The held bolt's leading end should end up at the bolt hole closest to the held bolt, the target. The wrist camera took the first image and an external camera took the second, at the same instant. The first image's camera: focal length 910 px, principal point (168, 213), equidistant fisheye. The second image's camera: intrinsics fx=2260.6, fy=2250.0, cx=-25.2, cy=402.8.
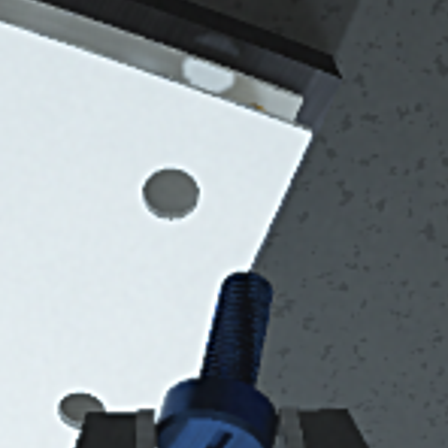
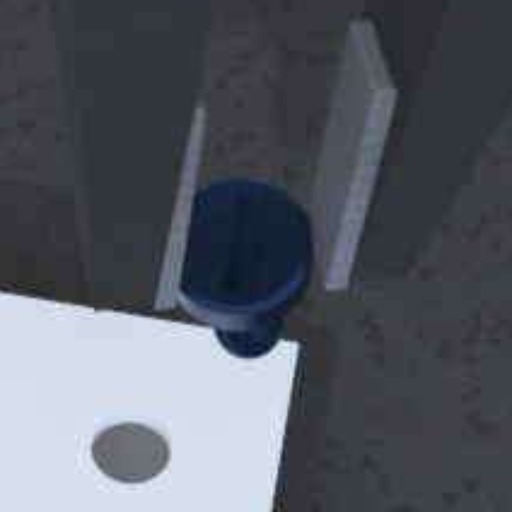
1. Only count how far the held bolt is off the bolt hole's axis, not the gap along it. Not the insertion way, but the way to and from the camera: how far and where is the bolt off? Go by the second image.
2 mm too far from the camera
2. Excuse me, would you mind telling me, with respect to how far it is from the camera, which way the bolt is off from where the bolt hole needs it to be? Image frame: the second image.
Too far from the camera
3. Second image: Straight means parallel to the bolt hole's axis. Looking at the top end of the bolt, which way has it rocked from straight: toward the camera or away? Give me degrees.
Toward the camera, 15°
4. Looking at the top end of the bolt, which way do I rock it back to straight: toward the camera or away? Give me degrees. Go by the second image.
Away from the camera, 15°
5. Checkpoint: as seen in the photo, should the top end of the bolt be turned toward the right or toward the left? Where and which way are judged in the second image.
right
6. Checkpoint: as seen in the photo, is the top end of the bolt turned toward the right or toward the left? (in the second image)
left
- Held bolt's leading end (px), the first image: (247, 289)
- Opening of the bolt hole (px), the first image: (170, 194)
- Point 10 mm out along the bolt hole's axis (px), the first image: (167, 230)
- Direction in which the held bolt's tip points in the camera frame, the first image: [0.21, -0.63, 0.75]
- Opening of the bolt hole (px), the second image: (131, 448)
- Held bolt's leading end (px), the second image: (249, 327)
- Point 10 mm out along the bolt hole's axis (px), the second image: (135, 396)
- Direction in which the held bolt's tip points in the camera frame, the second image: [0.16, 0.26, 0.95]
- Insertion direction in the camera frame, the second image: [0.02, 0.49, 0.87]
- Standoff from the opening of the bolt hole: 21 mm
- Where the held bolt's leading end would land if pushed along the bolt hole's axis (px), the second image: (228, 445)
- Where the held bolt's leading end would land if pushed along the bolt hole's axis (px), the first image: (240, 203)
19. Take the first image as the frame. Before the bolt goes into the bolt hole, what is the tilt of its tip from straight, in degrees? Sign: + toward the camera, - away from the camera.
+13°
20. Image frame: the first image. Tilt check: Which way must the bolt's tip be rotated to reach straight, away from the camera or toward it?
The tip must be rotated 13° away from the camera.
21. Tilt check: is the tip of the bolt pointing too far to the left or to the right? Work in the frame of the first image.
right
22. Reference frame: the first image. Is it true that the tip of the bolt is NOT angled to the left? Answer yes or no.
yes
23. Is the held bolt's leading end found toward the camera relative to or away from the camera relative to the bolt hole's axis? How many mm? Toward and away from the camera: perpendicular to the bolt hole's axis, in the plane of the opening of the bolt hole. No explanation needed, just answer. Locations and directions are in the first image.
Away, 1 mm
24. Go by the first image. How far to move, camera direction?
1 mm toward the camera.
